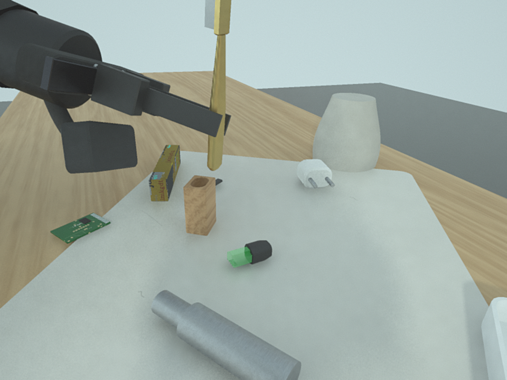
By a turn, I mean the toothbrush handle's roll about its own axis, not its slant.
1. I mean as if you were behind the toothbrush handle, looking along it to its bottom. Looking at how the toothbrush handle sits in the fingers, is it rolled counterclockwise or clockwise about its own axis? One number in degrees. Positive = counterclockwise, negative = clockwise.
-20
